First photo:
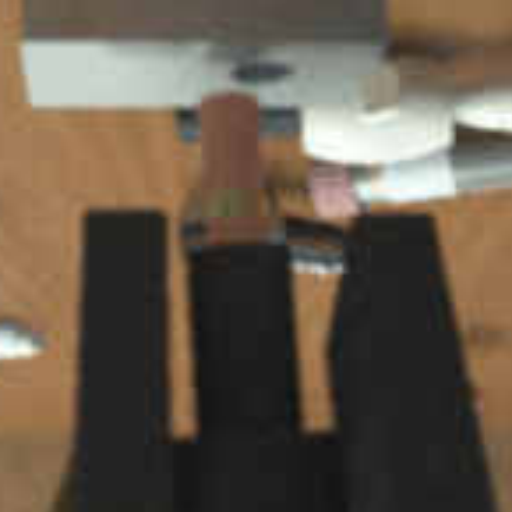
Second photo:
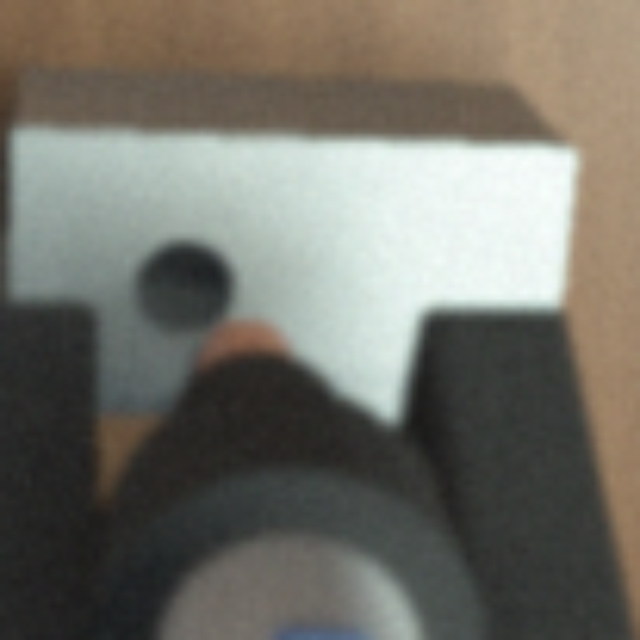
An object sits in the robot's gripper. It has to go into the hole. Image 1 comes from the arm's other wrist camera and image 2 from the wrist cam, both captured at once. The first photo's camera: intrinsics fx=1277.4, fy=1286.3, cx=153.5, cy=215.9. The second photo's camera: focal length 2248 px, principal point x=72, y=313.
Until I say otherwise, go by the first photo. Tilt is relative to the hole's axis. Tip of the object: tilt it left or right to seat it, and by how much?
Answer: Right by 2°
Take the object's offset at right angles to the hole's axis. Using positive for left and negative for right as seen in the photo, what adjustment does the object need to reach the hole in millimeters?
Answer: -3.2 mm
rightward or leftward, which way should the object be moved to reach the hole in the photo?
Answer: rightward
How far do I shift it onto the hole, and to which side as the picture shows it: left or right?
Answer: 3.2 mm to the right
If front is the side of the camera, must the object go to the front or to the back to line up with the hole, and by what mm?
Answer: To the back, 3.8 mm.
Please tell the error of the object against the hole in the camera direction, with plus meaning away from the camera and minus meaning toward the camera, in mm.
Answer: -3.8 mm
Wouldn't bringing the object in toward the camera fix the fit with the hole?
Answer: No
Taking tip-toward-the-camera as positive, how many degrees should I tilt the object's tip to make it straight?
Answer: -2 degrees
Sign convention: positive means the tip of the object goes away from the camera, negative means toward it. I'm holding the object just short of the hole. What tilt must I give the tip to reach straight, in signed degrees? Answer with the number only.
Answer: 2
